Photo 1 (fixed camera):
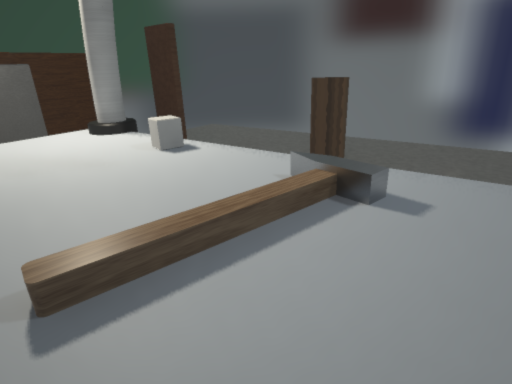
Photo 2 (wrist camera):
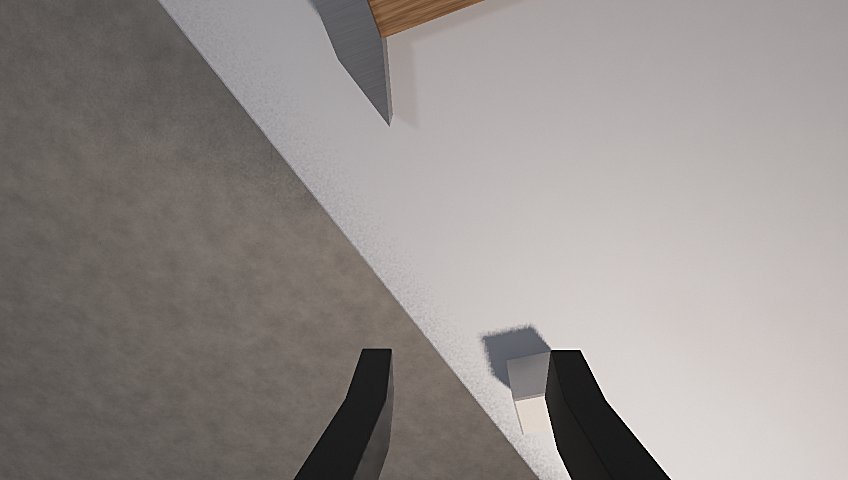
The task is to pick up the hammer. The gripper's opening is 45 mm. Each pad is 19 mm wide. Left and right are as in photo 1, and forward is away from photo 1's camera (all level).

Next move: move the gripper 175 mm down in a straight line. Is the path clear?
Yes
